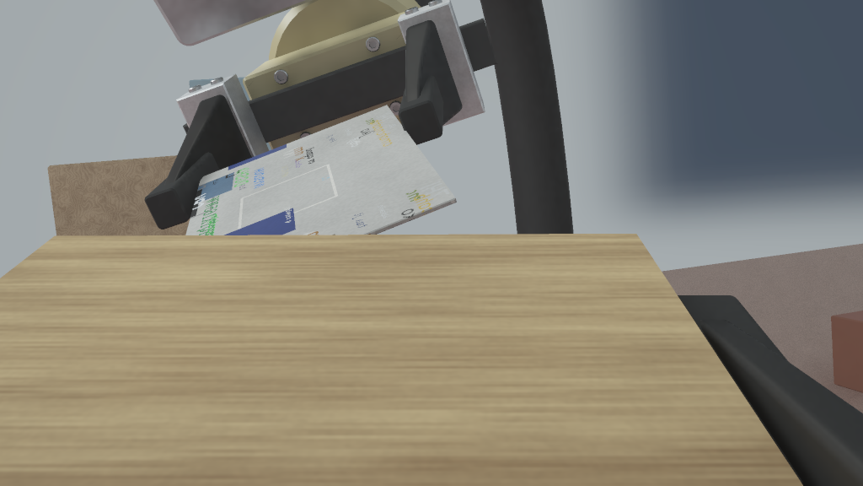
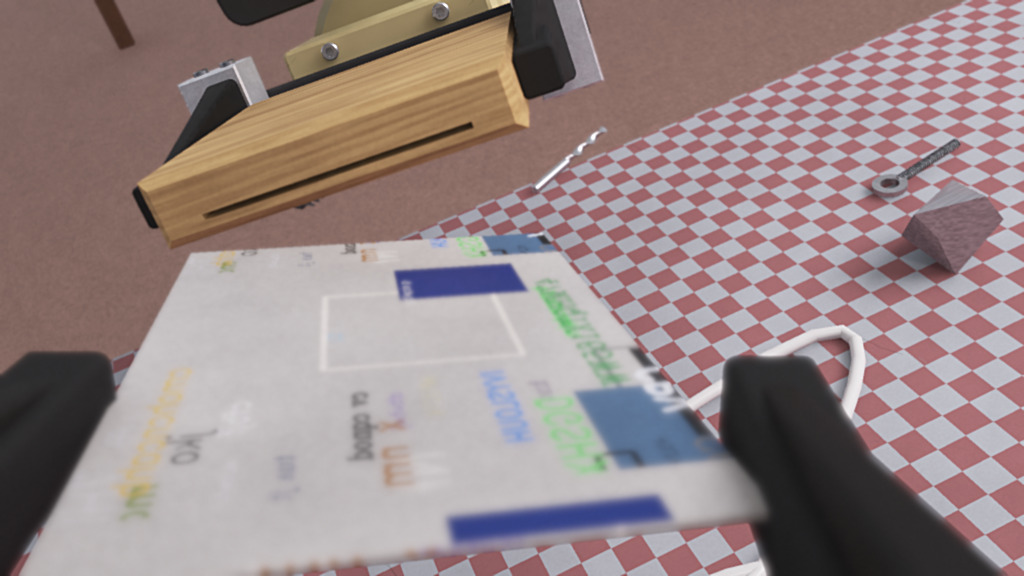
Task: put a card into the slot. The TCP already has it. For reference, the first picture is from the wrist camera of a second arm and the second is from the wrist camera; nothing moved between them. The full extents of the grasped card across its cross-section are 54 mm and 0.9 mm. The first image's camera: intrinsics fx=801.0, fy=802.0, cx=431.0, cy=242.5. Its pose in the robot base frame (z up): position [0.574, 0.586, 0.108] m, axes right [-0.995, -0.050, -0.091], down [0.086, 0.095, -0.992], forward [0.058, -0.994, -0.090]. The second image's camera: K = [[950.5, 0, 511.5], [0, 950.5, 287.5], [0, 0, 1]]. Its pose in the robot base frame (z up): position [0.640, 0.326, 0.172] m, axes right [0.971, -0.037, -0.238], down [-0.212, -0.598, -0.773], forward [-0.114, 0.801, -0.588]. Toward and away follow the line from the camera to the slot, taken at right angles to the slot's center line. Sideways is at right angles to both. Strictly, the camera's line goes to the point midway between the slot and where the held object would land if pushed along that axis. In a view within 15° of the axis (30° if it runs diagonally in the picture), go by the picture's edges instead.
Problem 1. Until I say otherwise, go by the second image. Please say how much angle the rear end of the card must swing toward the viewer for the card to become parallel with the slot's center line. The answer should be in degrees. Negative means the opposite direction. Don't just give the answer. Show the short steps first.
Tip at x=372, y=245
50 mm back along its center line: x=390, y=365
If it were straight, that would be at x=300, y=396
The difference has a component of 66.1 px toward the viewer
At about 8.39 px/mm, that's 66.1 / 8.39 = 7.9 mm
Its rear end leans asin(7.9 / 50) = 9° that way, so its tip points away from the viewer
Answer: -9
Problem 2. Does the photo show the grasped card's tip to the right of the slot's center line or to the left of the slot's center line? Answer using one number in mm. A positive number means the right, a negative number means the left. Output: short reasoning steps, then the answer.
Tip at x=372, y=245, slot at x=335, y=172
Gap along the axis ≈ 32.2 mm
Pushed straight in, it lands at x=398, y=189
Its miss has a component of 62.8 px to the right
Scale that way ≈ 5.46 px/mm
Offset = 62.8 / 5.46 = 11.5 mm
Answer: 11.5
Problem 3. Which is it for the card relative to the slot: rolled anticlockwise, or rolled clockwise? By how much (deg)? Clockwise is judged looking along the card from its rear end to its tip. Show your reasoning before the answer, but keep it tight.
Across its tip, its midline runs from x=201, y=255 to x=533, y=235
Matched to the slot, that would run from x=216, y=305 to x=524, y=185
So it's rolled about 19° clockwise
Answer: clockwise, 19°
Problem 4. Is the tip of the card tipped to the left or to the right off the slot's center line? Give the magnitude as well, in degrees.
left, 7°
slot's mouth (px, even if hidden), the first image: x=347, y=299
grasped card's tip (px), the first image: x=312, y=257
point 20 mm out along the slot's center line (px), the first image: x=361, y=245
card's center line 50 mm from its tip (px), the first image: x=300, y=178
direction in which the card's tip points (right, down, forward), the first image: [0.19, 0.35, -0.92]
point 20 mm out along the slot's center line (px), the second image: x=312, y=202
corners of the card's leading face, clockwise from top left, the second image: x=200, y=252, x=533, y=232, x=533, y=238, x=201, y=258
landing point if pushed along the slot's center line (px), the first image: x=277, y=345
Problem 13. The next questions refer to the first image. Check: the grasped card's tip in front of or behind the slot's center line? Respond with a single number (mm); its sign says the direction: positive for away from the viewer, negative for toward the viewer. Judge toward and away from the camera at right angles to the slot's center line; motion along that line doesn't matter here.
9.8
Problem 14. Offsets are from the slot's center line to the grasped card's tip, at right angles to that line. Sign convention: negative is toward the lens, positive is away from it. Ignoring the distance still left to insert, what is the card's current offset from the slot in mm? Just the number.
9.8
